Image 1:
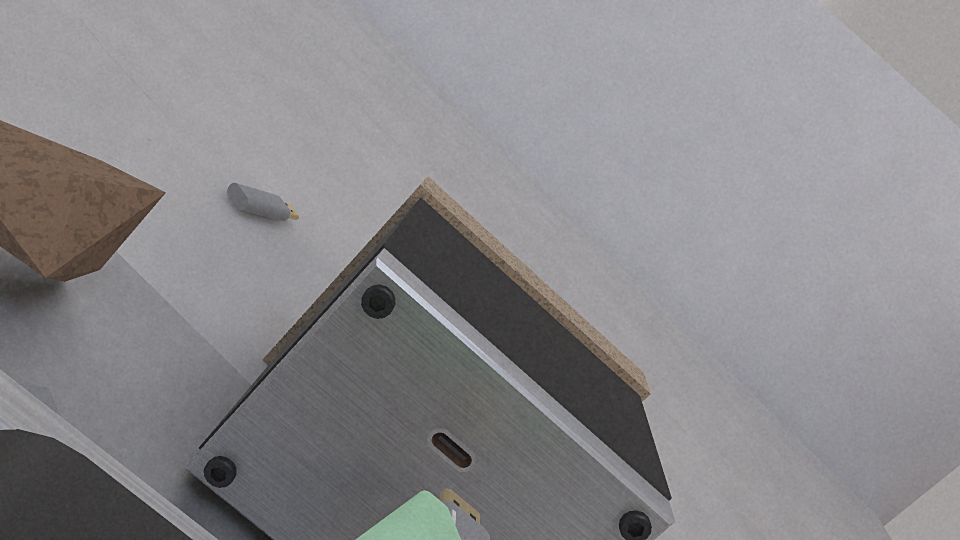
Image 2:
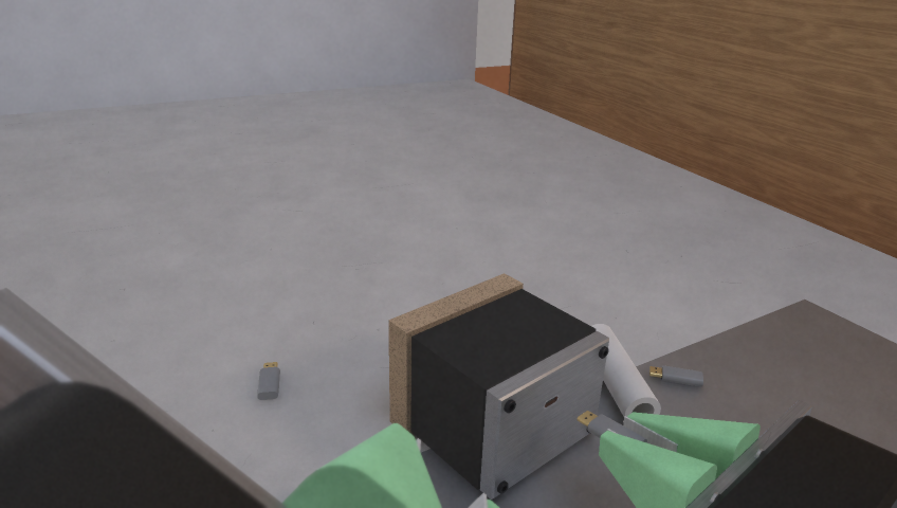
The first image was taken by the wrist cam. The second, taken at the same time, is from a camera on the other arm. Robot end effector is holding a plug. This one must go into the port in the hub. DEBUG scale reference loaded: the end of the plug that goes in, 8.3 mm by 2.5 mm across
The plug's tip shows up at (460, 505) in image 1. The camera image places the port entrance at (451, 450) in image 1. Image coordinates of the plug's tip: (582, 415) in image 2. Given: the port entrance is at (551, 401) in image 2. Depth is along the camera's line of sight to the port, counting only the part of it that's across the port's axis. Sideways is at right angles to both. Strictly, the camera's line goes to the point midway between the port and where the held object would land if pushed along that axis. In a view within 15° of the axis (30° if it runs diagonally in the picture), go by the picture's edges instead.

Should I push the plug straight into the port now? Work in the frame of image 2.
No. Tilt the plug's tail end 4° toward the bottom of the picture and 2° further from the camera, pivoting on its tip. Move the plug 3 mm toward the bottom of the picture and 2 mm nearer to the camera. Then slide it straight in.
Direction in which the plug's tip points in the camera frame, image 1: [0.00, -0.22, 0.98]
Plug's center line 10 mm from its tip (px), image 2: (600, 425)
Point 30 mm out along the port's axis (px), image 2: (603, 436)
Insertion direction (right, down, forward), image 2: [-0.65, -0.36, 0.67]
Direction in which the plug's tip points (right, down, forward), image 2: [-0.66, -0.29, 0.69]
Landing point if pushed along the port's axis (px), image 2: (556, 398)
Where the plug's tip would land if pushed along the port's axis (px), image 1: (467, 461)
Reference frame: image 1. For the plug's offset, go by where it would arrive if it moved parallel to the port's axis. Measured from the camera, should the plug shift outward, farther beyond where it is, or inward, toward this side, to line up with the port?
Inward
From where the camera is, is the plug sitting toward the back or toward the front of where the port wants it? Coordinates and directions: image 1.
back
